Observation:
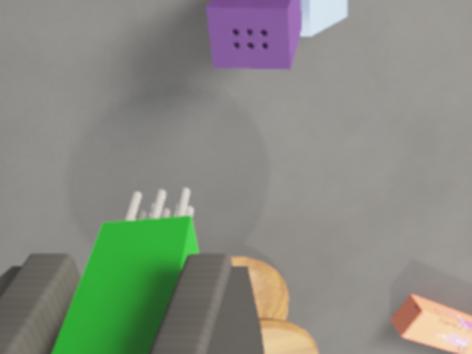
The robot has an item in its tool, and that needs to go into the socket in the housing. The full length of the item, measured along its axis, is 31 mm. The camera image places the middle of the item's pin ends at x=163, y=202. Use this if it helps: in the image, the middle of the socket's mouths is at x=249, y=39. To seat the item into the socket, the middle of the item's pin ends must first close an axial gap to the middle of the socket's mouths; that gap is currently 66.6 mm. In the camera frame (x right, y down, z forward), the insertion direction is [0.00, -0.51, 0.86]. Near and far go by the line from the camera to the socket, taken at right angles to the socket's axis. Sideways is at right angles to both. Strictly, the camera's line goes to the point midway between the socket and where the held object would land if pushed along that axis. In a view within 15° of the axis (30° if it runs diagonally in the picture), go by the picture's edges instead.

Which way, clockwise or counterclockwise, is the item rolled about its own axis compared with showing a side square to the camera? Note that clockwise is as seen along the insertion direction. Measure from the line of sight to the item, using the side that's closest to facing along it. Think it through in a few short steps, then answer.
Across its tip, its midline runs from x=135, y=204 to x=190, y=200
Square to the camera, that would run from x=135, y=197 to x=189, y=208
So it's rolled about 21° counterclockwise
Final answer: Counterclockwise
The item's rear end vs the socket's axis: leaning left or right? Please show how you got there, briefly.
Tip at x=163, y=202
20 mm back along its center line: x=135, y=305
If it were straight, that would be at x=112, y=304
The difference has a component of 21.0 px right
At about 8.52 px/mm, that's 21.0 / 8.52 = 2.5 mm
Its rear end leans asin(2.5 / 20) = 7° that way, so its tip points left
Final answer: Right
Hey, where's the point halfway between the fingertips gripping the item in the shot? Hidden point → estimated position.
x=143, y=299
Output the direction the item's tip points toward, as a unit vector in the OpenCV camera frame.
[-0.13, -0.51, 0.85]
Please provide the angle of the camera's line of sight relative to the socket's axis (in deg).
25°
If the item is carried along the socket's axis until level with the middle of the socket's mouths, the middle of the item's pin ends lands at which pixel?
x=245, y=35
